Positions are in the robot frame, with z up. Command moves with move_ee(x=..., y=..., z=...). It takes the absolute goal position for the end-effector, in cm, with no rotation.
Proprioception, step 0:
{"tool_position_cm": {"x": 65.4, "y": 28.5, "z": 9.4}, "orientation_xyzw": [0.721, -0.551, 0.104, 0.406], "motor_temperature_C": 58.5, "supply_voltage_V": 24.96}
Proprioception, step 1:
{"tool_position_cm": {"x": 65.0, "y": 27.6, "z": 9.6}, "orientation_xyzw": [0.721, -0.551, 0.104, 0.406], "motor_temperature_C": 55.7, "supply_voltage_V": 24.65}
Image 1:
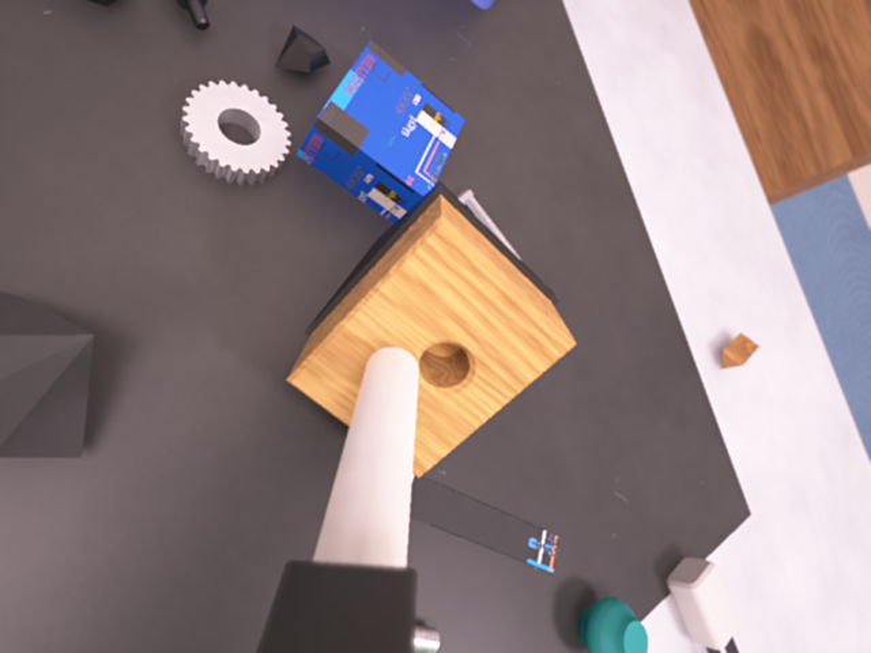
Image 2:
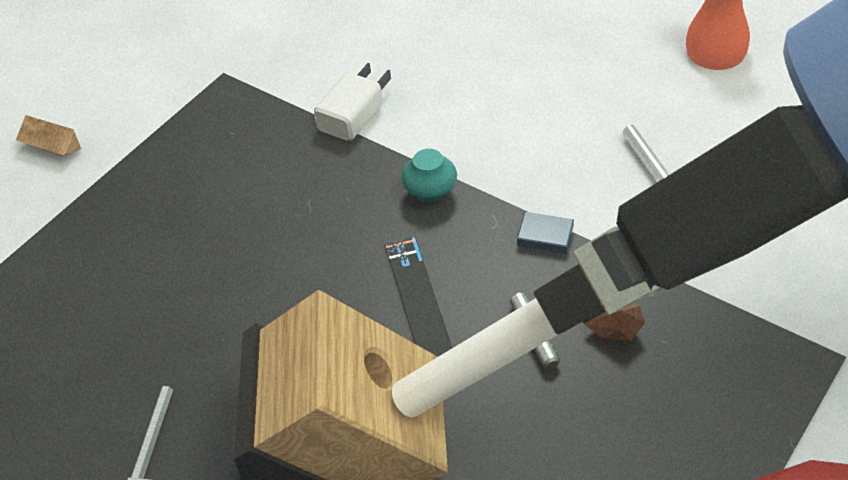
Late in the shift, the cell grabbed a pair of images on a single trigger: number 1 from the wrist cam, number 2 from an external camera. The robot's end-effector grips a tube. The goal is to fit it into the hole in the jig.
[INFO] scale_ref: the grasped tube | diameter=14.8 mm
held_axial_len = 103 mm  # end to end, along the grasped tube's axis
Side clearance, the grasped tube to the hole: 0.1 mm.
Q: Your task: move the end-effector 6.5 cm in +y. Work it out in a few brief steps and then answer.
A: Now at {"x": 65.0, "y": 27.6, "z": 9.6}
Move by {"x": 0.0, "y": 6.5, "z": 0.0}
x: 65.0 + 0.0 = 65.0
y: 27.6 + 6.5 = 34.1
z: 9.6 + 0.0 = 9.6
Answer: move_ee(x=65.0, y=34.1, z=9.6)

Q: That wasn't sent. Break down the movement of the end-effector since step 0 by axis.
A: {"x": -0.4, "y": -0.9, "z": 0.2}
